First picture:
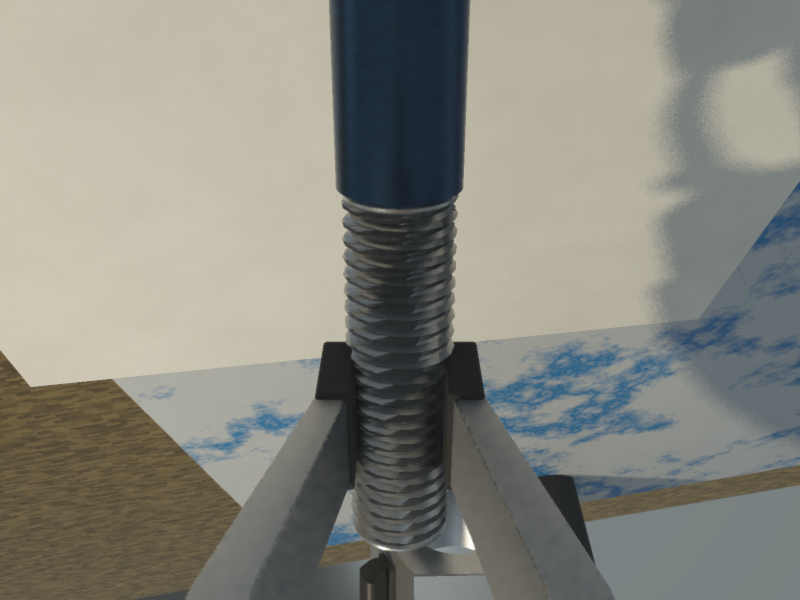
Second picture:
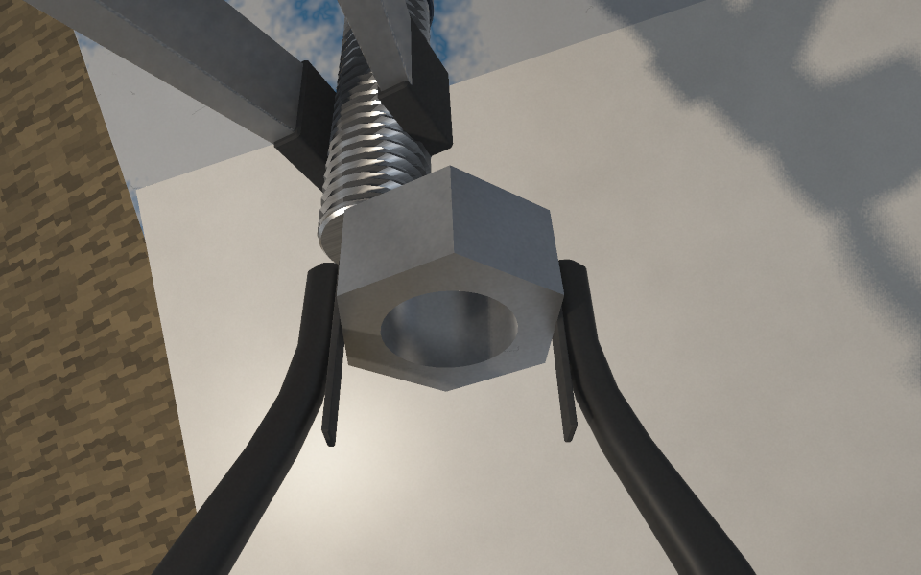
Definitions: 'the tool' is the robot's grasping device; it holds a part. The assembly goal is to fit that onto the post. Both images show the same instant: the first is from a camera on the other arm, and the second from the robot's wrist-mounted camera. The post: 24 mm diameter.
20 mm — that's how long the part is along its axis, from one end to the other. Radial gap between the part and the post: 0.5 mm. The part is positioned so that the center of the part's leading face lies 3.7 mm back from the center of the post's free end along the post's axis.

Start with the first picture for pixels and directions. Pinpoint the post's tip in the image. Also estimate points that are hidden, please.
(399, 519)

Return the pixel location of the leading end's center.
(456, 518)

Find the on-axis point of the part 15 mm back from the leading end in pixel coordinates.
(455, 563)

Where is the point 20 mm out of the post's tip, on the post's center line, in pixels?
(399, 579)

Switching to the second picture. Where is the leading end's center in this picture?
(446, 247)

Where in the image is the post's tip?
(374, 243)

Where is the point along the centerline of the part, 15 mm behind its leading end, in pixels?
(448, 308)

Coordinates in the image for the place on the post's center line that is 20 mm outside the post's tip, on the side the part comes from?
(369, 325)

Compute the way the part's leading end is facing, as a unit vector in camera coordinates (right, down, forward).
[-0.04, -0.79, 0.61]

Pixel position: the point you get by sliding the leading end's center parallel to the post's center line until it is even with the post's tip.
(446, 233)

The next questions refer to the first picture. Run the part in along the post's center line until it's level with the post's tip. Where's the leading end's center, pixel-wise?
(456, 507)

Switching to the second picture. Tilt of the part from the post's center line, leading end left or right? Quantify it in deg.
0.6 degrees left

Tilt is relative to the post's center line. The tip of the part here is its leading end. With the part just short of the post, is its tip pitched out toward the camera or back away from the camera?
Back away from the camera

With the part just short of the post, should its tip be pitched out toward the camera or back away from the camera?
Out toward the camera

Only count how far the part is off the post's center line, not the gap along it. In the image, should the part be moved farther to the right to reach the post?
No

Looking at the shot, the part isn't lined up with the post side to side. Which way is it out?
Right

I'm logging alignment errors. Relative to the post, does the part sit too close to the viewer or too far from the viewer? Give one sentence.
It sits too close to the viewer.

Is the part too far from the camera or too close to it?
Too close to the camera, by 3.8 mm.

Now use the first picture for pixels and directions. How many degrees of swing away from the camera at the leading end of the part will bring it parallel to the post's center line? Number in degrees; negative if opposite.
-0.9
